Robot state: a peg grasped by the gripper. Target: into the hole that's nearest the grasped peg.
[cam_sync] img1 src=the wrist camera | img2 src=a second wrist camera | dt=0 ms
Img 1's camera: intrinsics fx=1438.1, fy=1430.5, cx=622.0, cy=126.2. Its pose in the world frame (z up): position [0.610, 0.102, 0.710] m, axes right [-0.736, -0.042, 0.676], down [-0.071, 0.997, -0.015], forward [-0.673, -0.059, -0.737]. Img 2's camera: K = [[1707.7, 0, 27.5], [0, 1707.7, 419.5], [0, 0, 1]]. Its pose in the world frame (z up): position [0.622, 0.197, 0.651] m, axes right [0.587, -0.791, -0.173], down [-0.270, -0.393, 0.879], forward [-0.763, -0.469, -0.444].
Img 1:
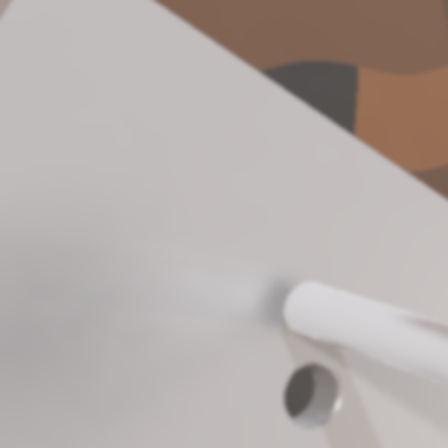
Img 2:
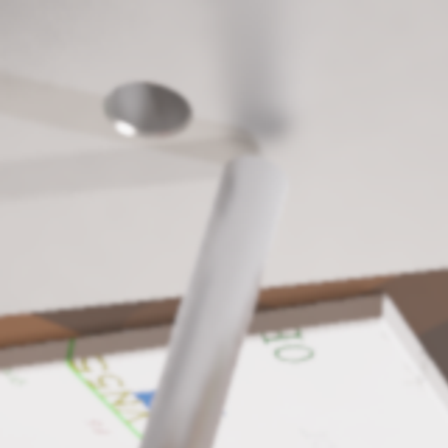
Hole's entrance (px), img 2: [147, 110]
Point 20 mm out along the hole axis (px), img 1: [405, 416]
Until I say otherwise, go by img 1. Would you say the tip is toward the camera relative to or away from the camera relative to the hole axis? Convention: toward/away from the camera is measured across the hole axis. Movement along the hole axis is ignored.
Toward
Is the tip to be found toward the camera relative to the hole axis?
Yes
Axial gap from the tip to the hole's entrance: 3 mm
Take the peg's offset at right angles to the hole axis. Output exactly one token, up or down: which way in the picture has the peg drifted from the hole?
up
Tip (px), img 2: [255, 177]
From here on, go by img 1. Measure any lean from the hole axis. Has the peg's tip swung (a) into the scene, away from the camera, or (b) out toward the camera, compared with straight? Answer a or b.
b
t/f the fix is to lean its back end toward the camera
true
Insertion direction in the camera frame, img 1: [-0.68, 0.02, 0.74]
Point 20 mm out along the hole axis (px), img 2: [115, 295]
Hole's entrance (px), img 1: [313, 395]
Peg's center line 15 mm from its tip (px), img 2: [216, 310]
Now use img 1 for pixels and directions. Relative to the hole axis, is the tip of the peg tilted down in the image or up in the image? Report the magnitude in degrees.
5 degrees up
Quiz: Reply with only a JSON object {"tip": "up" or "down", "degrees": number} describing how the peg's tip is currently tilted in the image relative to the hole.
{"tip": "up", "degrees": 5}
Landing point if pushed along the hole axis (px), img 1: [295, 306]
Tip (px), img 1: [307, 307]
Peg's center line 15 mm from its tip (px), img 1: [380, 332]
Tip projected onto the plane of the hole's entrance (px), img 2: [258, 153]
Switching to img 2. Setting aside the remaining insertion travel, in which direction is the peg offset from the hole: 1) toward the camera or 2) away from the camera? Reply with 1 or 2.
2
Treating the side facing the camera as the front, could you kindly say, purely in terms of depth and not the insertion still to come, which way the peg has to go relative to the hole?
Toward the front
